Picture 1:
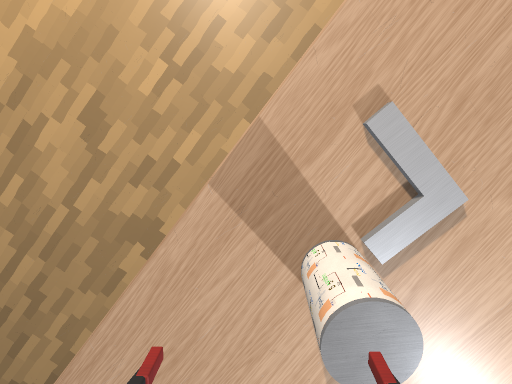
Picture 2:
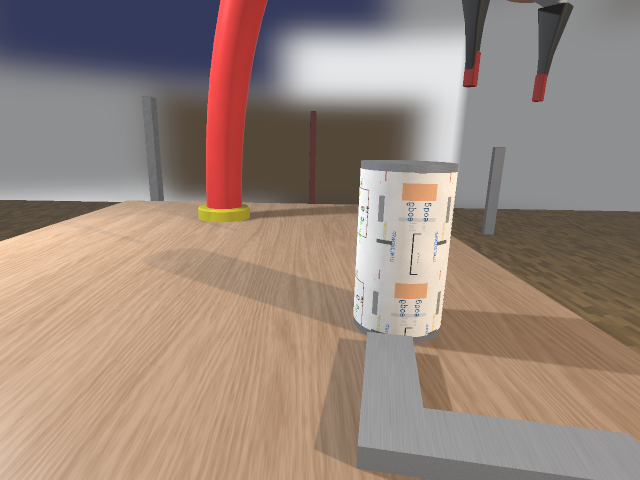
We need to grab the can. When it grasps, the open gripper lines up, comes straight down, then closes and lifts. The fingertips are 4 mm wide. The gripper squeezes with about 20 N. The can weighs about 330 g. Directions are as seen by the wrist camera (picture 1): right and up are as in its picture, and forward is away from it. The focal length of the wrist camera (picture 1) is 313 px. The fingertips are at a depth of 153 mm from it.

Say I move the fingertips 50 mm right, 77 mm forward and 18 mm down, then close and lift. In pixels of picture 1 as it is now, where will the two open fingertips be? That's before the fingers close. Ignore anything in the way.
[261, 323] and [397, 326]

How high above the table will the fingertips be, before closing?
96 mm

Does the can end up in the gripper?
No

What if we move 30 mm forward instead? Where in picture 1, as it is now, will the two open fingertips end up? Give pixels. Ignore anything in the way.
[178, 326] and [349, 330]

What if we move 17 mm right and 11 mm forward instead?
[202, 341] and [392, 345]

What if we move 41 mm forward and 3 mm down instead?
[182, 323] and [344, 326]

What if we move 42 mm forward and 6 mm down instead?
[183, 327] and [343, 330]

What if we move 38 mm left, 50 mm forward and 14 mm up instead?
[127, 292] and [280, 295]

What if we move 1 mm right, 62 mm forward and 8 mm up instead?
[191, 294] and [337, 297]

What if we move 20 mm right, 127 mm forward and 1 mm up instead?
[226, 278] and [338, 280]

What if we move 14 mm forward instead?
[170, 339] and [358, 343]
